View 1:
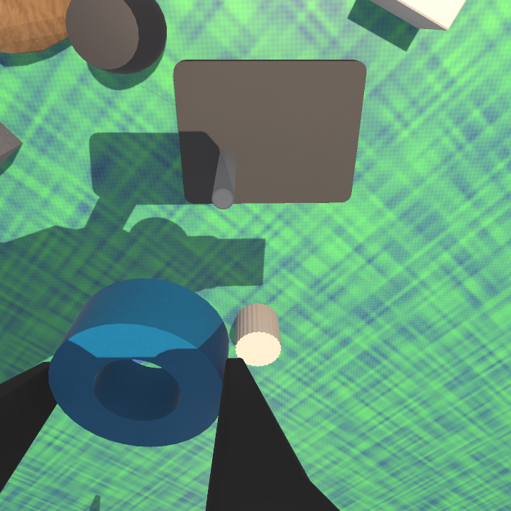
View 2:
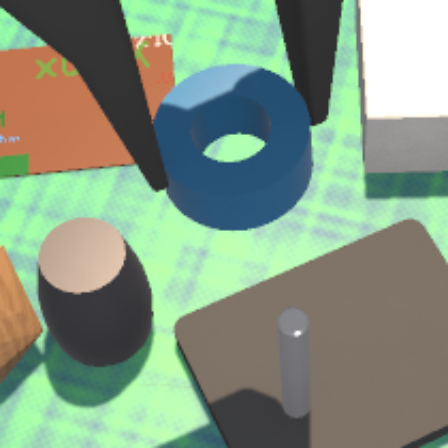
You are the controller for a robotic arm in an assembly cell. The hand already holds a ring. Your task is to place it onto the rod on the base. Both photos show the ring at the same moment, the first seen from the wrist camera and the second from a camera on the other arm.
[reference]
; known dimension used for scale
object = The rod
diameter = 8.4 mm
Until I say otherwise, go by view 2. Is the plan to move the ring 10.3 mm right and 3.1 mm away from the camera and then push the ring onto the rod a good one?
Not yet. Tilt the ring's rear end 2.1 deg right, pivoting on its leading end. Then make that move, and guide it straight on.

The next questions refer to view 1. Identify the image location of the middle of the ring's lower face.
(154, 340)

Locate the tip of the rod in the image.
(222, 199)

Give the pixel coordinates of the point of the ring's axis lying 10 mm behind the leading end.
(142, 376)

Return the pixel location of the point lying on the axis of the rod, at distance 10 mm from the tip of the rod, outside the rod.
(221, 210)

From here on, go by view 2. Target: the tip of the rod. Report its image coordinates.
(293, 320)

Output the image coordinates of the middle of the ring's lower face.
(237, 165)

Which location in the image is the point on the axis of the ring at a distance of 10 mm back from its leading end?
(232, 138)

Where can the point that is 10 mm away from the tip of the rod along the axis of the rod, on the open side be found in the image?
(292, 302)

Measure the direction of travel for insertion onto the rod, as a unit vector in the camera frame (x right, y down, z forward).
[0.03, 0.50, 0.86]

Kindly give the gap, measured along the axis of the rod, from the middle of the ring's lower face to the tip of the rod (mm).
78.3 mm

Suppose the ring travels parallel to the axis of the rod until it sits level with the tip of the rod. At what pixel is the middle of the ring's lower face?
(254, 334)

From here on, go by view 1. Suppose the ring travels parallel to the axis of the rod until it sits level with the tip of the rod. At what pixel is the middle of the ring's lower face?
(193, 197)
